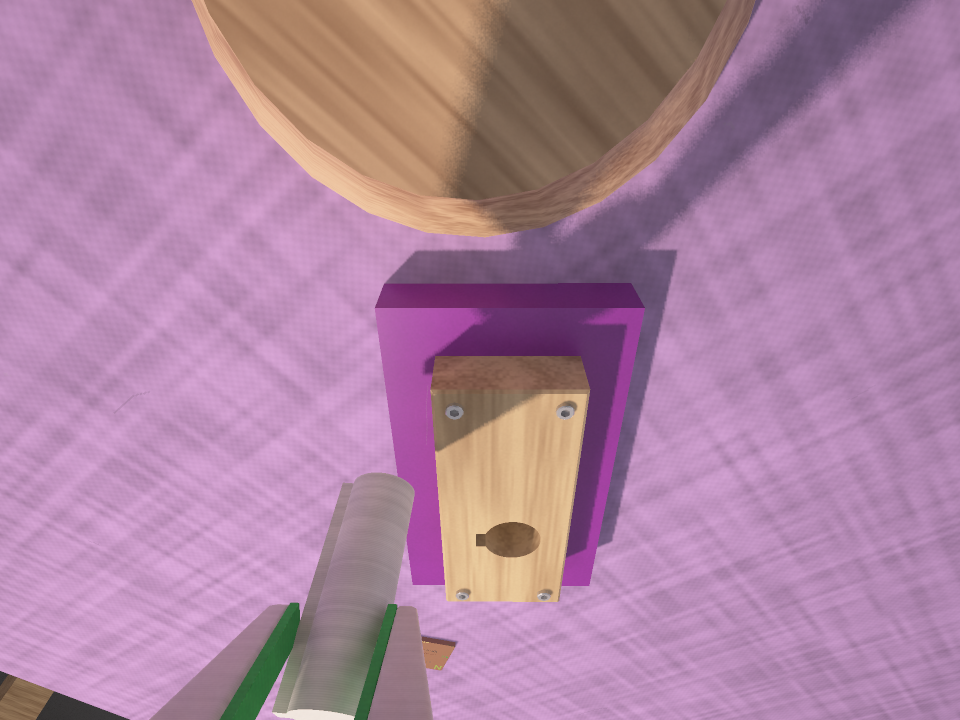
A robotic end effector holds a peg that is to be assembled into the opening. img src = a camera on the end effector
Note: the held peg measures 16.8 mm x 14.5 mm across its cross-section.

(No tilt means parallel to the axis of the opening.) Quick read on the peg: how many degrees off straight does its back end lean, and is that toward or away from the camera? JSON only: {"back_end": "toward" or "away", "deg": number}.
{"back_end": "away", "deg": 11}

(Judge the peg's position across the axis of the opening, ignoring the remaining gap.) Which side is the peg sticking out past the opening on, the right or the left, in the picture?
left

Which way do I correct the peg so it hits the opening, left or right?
right

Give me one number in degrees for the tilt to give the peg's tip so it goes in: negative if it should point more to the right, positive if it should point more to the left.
+3°

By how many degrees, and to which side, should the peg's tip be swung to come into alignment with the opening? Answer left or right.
3 degrees, left

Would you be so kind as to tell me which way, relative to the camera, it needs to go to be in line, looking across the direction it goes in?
Away from the camera

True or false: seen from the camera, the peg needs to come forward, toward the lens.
False

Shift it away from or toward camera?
Away
